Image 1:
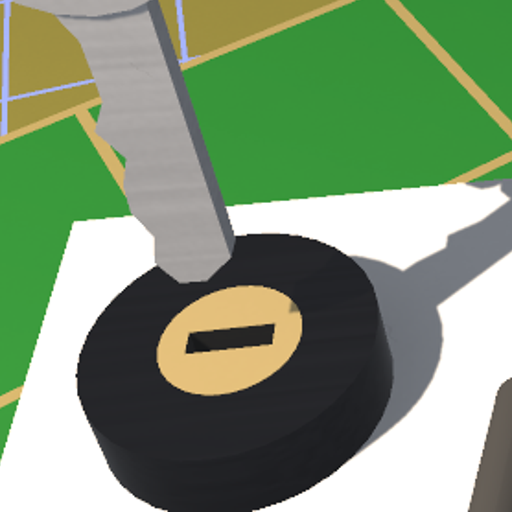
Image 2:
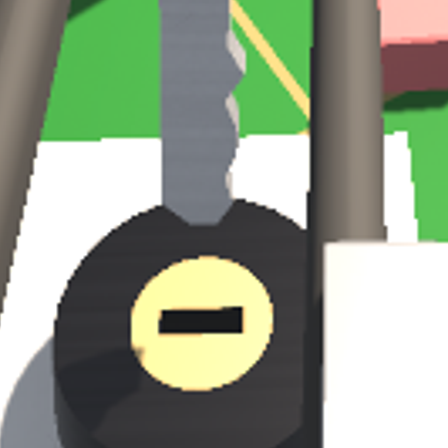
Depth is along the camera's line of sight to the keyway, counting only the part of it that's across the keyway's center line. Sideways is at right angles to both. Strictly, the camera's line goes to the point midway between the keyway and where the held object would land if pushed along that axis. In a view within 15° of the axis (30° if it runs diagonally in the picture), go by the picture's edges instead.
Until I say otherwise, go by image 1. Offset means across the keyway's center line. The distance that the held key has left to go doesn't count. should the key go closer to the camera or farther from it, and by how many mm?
farther from the camera, 2 mm

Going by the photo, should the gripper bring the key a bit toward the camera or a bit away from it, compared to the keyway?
A bit away from the camera, 2 mm.

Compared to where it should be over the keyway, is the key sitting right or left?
left
